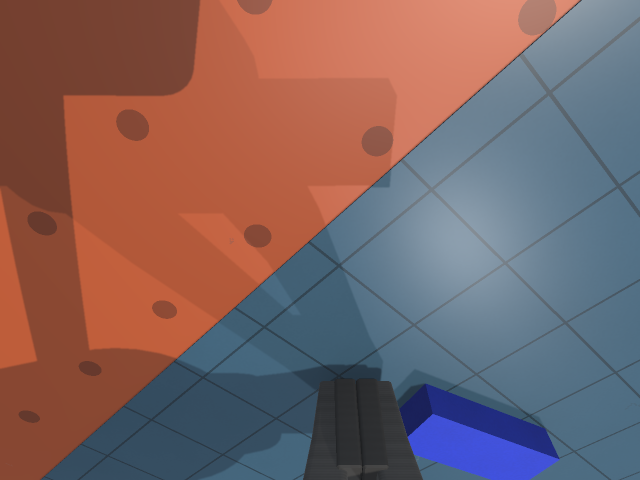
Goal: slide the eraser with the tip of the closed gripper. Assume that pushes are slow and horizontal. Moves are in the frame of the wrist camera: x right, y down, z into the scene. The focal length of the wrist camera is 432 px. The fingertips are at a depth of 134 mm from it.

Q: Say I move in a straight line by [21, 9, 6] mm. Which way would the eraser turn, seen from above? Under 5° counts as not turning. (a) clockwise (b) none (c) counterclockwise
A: b

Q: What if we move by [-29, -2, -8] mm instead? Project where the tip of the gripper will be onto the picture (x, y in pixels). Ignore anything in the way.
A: [258, 399]

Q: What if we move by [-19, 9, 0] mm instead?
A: [293, 424]

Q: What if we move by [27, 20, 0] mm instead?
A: [440, 461]
